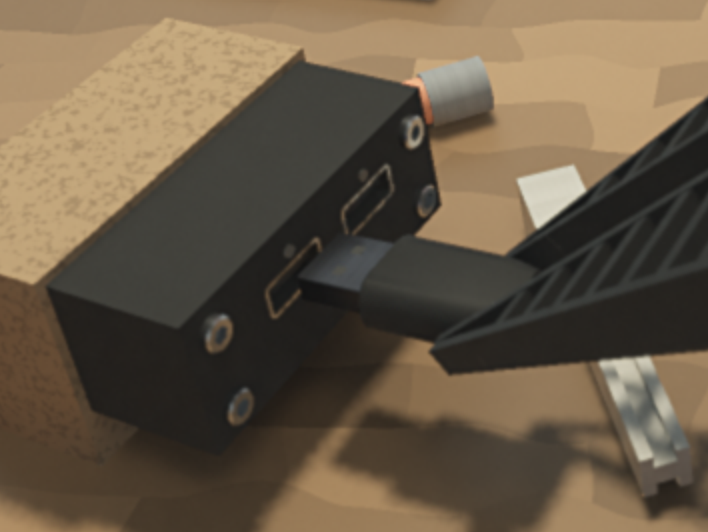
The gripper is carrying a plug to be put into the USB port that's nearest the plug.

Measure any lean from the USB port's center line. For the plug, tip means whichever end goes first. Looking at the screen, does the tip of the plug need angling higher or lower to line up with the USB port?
Higher
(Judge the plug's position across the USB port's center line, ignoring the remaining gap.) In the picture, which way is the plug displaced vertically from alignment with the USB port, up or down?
Up
